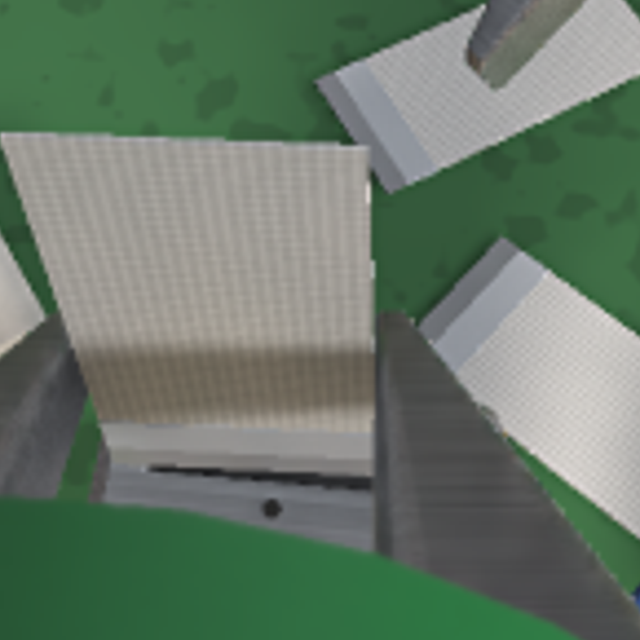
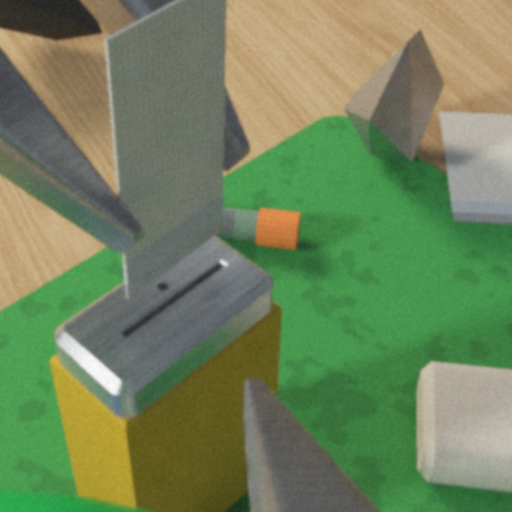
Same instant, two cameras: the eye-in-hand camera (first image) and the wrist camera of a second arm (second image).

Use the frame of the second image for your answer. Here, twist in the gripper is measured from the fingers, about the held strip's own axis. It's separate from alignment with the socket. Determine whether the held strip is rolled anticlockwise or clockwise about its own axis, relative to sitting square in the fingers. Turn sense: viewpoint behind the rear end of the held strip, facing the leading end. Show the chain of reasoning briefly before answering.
Across its leading end, its midline runs from (128, 297) to (220, 229)
Square in the fingers, that would run from (130, 299) to (218, 227)
So it's rolled about 3° clockwise
Answer: Clockwise
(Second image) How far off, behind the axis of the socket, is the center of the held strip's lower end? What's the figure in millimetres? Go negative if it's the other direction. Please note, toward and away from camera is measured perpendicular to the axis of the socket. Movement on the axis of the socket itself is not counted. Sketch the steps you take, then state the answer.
The second image: leading end at (176, 262), socket at (175, 297)
The first image: leading end at (245, 466), socket at (276, 474)
Let g be the gap along the axis, d the offset away from the second image's camera, and s the offset to the right in the second image
s ≈ 0.6 mm
In the second image it looks 7.1 mm out along the axis: 0.67 g + 0.75 d = 7.1
In the first image it looks 1.3 mm out along the axis: 0.37 g - 0.53 d + 0.76 s = 1.3
Solving: g = 6.9 mm, d = 3.3 mm
Answer: 3.3
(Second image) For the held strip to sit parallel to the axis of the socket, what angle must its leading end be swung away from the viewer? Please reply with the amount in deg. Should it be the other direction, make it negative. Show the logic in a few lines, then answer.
Leading end at (176, 262)
50 mm back along its center line: (170, 54)
If it were straight, that would be at (164, 53)
The difference has a component of 0.6 px toward the viewer
At about 3.4 px/mm, that's 0.6 / 3.4 = 0.2 mm
Its rear end leans asin(0.2 / 50) = 0° that way
Answer: 0
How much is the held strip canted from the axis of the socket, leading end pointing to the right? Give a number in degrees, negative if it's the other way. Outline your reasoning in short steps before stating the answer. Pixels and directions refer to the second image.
Leading end at (176, 262)
50 mm back along its center line: (170, 54)
If it were straight, that would be at (164, 53)
The difference has a component of 6.1 px to the right
At about 6.03 px/mm, that's 6.1 / 6.03 = 1.0 mm
Its rear end leans asin(1.0 / 50) = 1° that way, so its leading end points to the left
Answer: -1
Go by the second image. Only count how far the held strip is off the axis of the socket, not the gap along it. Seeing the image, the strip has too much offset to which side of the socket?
The right
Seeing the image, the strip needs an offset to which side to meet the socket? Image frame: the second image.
The left
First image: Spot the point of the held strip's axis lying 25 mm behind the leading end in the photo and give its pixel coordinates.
(224, 354)
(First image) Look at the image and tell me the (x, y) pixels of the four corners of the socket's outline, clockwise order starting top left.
(149, 455), (407, 479), (406, 493), (146, 469)
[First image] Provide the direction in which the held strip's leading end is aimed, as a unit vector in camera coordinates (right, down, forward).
[0.01, 0.61, 0.79]
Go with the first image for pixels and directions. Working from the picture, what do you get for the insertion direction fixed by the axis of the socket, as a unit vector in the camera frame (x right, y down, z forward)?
[0.00, 0.59, 0.80]
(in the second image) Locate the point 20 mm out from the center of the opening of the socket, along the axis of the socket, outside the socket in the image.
(170, 227)
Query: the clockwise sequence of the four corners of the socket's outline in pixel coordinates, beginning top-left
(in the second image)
(121, 332), (220, 260), (225, 264), (126, 336)
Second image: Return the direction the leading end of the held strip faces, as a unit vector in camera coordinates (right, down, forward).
[0.00, 0.72, 0.69]
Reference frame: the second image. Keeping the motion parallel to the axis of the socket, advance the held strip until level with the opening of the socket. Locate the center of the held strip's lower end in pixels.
(177, 285)
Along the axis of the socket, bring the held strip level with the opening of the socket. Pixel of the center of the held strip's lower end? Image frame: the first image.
(249, 491)
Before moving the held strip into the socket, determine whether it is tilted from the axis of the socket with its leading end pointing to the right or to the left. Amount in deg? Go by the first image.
0°
